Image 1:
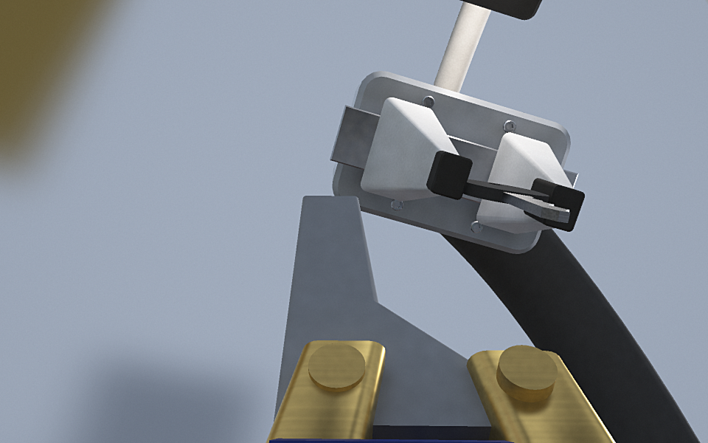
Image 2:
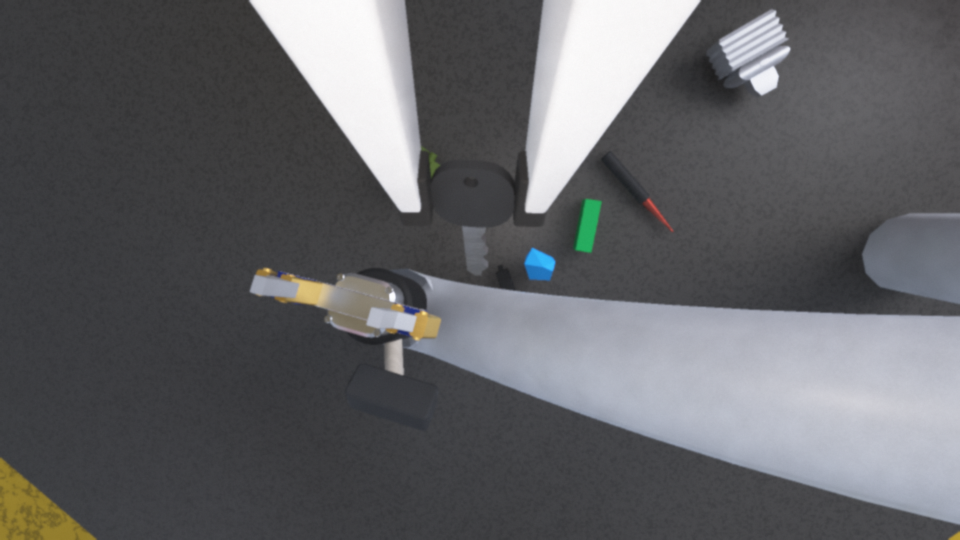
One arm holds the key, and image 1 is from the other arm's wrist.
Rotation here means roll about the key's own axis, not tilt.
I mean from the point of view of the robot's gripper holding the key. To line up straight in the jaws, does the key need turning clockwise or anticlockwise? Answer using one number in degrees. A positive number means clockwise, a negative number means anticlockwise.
-6.8

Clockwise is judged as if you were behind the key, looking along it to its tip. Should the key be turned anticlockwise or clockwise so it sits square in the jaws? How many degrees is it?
6.8 degrees anticlockwise

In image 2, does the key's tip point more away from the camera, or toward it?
away

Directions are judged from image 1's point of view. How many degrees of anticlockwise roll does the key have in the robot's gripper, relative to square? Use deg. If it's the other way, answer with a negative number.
6.8
